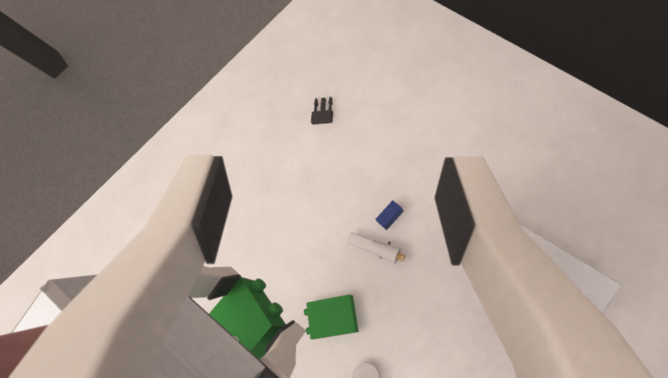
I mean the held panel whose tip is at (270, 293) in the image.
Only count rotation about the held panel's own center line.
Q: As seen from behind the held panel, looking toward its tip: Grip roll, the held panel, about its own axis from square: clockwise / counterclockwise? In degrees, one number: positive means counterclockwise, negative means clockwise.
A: 24
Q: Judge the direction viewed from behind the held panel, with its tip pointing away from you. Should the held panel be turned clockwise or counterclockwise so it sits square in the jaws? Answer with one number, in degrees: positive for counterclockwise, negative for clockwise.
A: -24
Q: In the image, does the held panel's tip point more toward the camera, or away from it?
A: Toward
